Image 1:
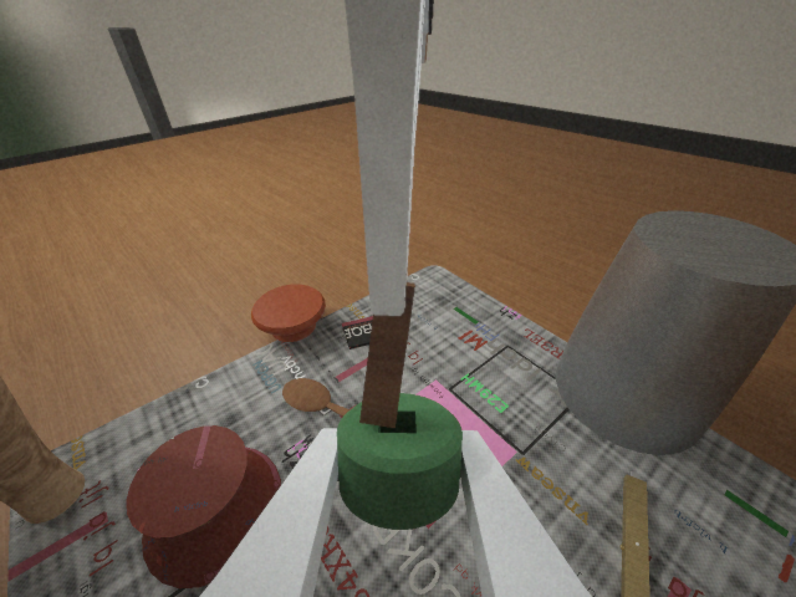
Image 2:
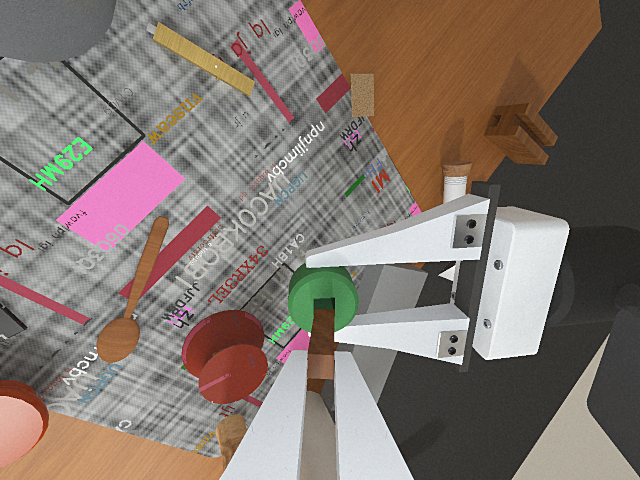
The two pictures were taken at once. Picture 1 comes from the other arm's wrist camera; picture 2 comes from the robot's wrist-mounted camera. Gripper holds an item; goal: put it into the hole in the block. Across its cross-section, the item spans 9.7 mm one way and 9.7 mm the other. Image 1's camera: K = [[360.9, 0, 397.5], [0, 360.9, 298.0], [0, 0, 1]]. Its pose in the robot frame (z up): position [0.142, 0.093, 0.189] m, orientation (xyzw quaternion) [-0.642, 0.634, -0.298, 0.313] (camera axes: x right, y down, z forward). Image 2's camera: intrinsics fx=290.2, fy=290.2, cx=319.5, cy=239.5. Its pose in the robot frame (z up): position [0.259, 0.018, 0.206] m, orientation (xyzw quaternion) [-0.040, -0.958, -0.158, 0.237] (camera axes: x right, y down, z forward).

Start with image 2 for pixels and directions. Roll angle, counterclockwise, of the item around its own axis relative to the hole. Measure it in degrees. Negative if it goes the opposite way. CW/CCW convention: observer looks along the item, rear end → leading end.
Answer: -2.2
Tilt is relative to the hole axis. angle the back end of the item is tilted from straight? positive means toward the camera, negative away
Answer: +8.0°
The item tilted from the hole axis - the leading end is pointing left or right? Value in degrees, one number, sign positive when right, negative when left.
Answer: +6.2
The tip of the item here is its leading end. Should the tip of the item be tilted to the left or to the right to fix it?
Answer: The tip should be tilted to the left.
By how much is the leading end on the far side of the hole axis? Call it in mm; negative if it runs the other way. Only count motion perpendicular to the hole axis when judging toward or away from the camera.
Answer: +5
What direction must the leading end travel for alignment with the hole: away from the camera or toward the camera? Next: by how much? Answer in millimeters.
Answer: Toward, 5 mm
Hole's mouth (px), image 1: (397, 421)
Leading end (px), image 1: (378, 417)
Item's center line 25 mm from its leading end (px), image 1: (390, 330)
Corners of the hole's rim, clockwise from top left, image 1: (380, 410), (415, 411), (416, 433), (377, 432)
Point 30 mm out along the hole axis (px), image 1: (398, 320)
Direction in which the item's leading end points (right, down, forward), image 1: [-0.13, 0.98, 0.14]
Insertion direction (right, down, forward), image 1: [-0.01, 0.97, 0.26]
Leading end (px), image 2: (324, 318)
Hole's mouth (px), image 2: (324, 307)
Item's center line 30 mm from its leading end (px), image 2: (321, 353)
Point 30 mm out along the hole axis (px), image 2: (330, 348)
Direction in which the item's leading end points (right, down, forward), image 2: [0.05, -0.19, 0.98]
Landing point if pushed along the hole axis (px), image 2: (324, 316)
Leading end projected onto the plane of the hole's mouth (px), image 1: (378, 421)
